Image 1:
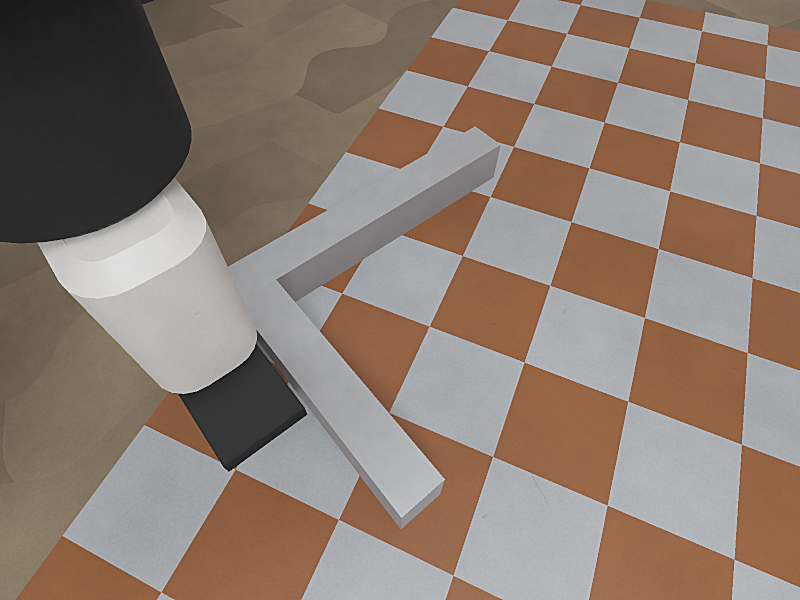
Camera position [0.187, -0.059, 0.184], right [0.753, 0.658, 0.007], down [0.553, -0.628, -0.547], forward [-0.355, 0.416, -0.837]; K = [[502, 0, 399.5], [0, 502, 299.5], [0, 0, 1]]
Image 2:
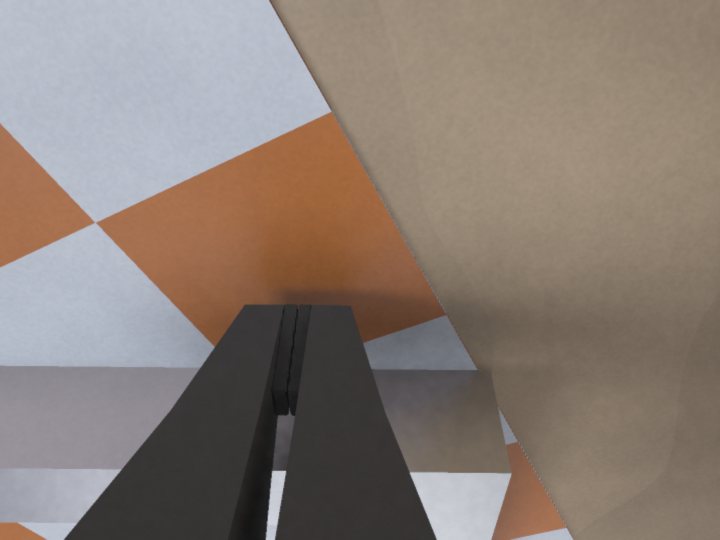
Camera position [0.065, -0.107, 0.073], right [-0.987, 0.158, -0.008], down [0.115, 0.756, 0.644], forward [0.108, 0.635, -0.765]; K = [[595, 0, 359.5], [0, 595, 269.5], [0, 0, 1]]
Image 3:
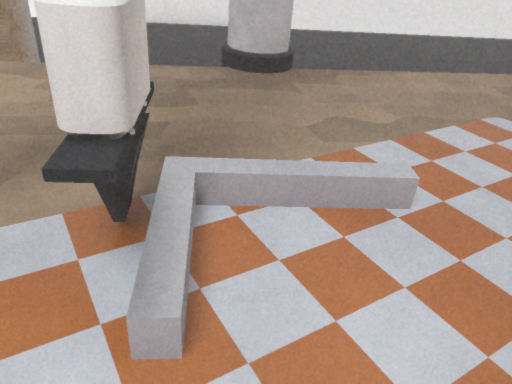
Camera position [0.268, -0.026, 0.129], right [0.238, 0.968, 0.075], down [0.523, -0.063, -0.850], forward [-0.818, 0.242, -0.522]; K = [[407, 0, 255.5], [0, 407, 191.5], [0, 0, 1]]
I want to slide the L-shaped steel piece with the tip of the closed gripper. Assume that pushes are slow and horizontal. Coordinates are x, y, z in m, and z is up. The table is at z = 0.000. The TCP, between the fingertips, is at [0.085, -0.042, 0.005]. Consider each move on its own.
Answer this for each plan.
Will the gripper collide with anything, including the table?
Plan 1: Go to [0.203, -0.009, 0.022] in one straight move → Yes.
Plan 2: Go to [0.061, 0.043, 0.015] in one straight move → Yes.
